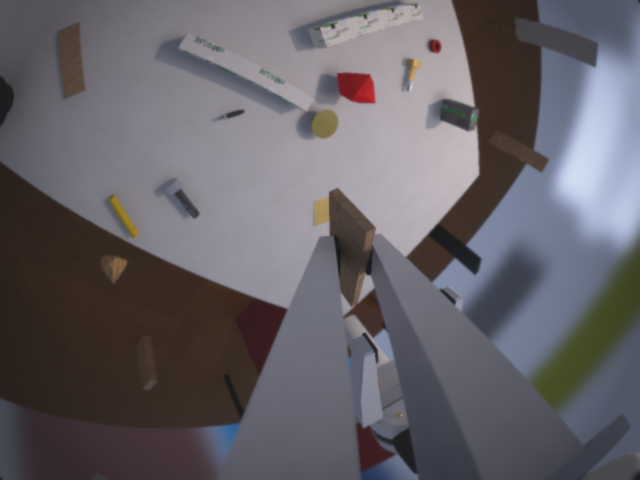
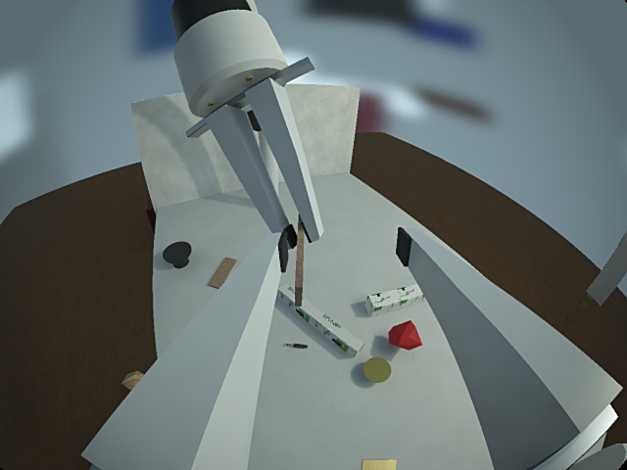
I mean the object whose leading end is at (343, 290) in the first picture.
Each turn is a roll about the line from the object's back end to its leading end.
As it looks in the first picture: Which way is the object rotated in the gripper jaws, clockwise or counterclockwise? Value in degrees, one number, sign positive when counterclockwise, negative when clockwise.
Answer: +30
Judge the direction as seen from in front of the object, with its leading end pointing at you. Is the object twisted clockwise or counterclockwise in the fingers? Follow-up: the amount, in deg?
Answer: Clockwise, 30 degrees
